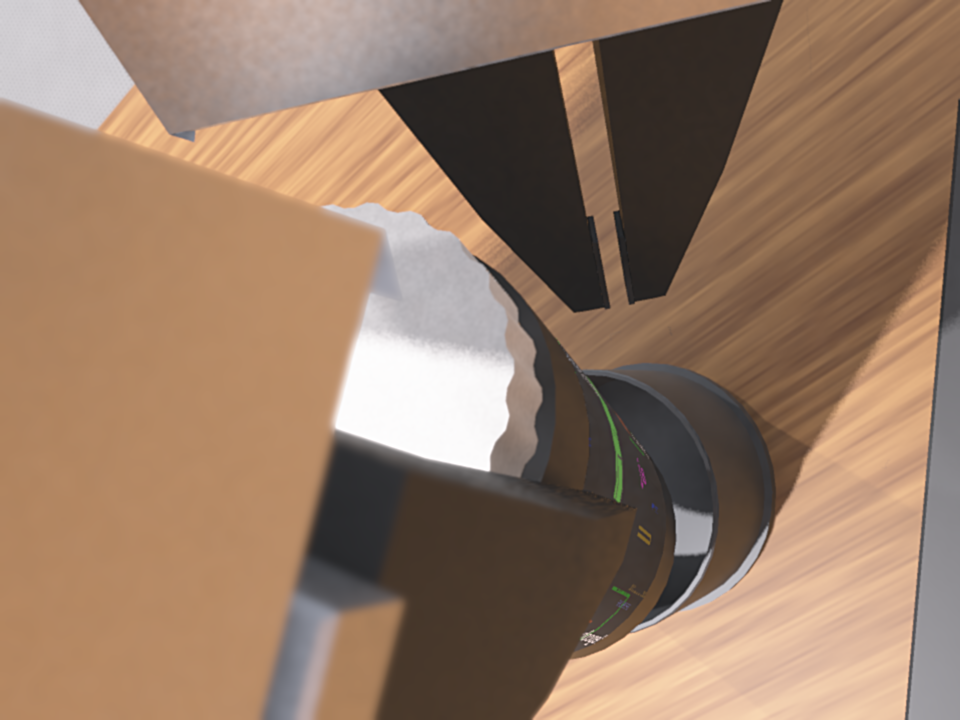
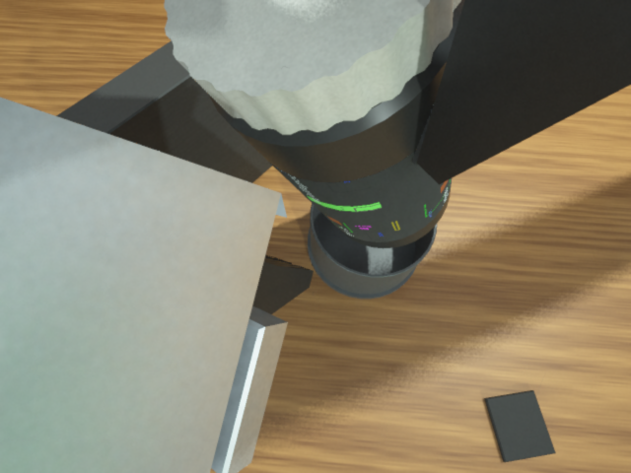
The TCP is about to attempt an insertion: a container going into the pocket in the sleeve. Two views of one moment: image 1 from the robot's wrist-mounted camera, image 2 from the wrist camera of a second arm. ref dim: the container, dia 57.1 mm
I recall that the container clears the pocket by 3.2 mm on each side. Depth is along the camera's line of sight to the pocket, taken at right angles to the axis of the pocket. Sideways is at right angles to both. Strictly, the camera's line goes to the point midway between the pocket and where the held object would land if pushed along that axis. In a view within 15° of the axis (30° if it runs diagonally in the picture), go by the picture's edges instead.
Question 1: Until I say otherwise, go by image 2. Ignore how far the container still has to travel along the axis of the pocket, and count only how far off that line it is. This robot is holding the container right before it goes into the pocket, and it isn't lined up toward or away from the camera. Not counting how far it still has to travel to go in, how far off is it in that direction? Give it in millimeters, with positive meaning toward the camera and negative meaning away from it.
-5.2 mm

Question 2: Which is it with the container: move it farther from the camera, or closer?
Move it closer to the camera, 5.2 mm.

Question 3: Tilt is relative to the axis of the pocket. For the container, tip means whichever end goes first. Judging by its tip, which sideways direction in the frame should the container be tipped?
Left

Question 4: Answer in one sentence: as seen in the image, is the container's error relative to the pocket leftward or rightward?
Its error is rightward.

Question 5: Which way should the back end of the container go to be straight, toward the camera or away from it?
Away from the camera, by 14.8°.

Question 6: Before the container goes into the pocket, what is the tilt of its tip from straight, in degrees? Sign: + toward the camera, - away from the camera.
-14.8°
